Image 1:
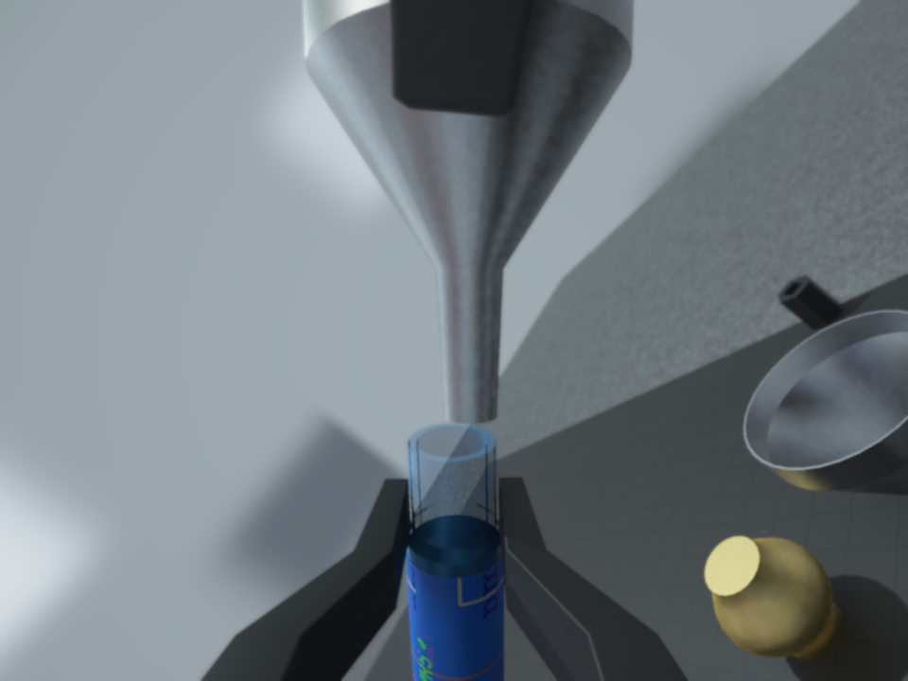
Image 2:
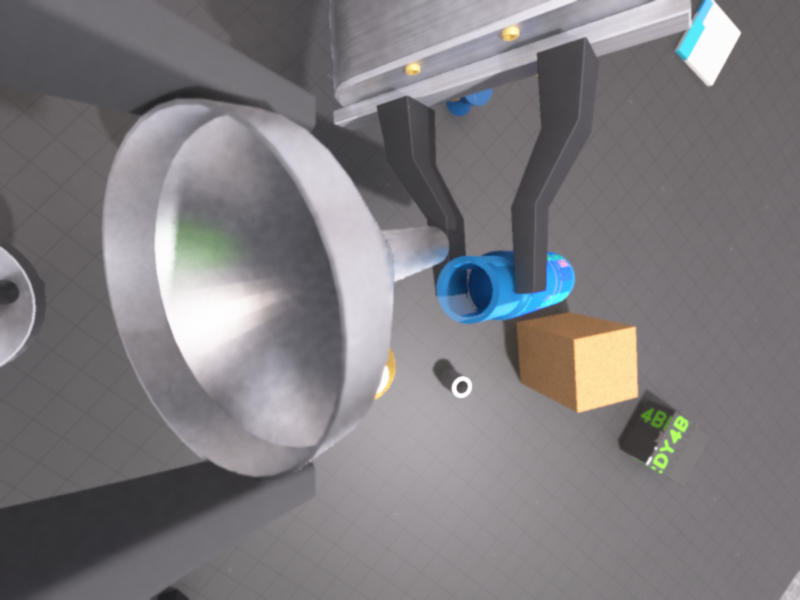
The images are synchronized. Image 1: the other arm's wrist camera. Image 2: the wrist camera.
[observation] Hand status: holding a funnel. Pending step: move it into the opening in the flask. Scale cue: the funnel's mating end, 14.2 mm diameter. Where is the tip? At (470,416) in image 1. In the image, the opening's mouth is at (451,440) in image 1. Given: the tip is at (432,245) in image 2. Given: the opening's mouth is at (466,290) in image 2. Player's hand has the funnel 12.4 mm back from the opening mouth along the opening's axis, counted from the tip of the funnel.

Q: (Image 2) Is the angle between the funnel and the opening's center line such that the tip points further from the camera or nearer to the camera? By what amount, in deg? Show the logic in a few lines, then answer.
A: Tip at (432,245)
50 mm back along its center line: (317,273)
If it were straight, that would be at (315,240)
The difference has a component of 1.6 px further from the camera
At about 3.51 px/mm, that's 1.6 / 3.51 = 0.5 mm
Its rear end leans asin(0.5 / 50) = 1° that way, so its tip points nearer to the camera
So: nearer, 1°
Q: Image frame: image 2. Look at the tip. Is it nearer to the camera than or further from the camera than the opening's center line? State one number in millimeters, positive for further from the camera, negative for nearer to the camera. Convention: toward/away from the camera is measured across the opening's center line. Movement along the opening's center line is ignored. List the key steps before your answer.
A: Image 2: tip at (432,245), opening at (466,290)
Image 1: tip at (470,416), opening at (451,440)
Let g be the gap along the axis, d the offset away from image 2's camera, and s the offset downward in image 2
s ≈ -14.3 mm
In image 2 it looks 8.2 mm out along the axis: 0.42 g + 0.9 d + 0.11 s = 8.2
In image 1 it looks 4.9 mm out along the axis: 0.9 g - 0.03 d + 0.43 s = 4.9
Solving: g = 12.4 mm, d = 5.1 mm
So: 5.1
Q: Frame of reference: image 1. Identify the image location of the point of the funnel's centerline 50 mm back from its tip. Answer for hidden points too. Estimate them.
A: (468,173)
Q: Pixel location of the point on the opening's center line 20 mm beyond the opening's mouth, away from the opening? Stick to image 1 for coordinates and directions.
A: (449,363)
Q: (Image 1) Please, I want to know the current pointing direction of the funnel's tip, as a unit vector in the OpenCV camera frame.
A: [0.01, 0.99, 0.12]
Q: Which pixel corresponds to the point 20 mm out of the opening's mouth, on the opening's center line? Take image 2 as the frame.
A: (436,294)
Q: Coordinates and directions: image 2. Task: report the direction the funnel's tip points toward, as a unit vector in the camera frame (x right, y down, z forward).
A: [0.56, -0.21, 0.81]
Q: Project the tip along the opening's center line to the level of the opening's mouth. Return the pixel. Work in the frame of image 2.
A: (450,246)
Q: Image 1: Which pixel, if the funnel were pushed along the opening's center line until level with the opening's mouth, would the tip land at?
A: (471,469)
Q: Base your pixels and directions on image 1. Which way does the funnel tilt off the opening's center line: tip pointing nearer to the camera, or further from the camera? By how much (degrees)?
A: nearer, 8°
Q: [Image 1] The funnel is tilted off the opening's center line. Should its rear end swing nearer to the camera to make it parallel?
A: yes
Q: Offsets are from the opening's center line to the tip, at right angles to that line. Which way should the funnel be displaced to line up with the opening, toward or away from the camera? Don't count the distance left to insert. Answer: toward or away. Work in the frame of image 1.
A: away
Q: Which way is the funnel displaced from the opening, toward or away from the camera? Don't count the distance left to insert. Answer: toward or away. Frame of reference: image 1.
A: toward
